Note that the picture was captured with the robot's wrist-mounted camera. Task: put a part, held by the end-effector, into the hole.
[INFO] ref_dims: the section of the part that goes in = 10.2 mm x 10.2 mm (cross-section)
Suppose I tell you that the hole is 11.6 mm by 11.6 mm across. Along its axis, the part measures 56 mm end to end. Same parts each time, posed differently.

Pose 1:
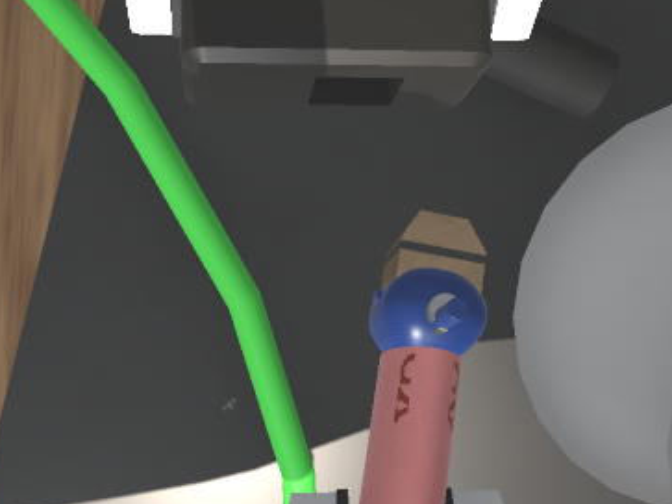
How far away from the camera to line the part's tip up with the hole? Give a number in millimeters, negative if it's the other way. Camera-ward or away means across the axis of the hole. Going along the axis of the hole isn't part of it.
+6.8

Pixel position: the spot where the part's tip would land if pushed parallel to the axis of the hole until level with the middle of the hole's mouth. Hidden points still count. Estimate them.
(431, 71)

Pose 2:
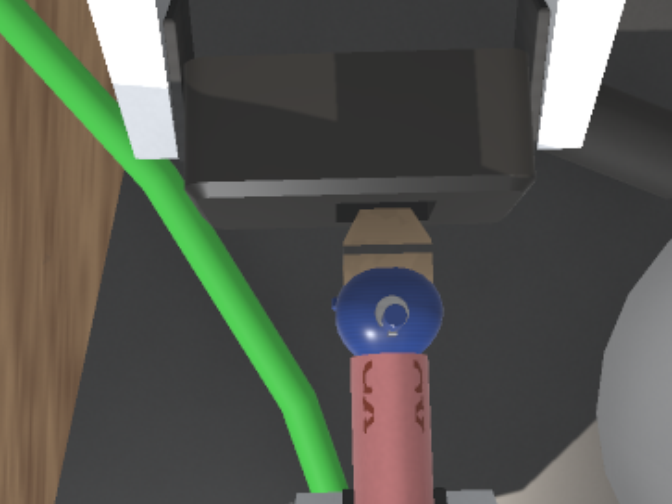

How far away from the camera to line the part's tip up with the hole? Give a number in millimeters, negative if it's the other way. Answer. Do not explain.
0.0

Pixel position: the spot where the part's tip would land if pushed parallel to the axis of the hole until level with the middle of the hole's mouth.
(384, 212)
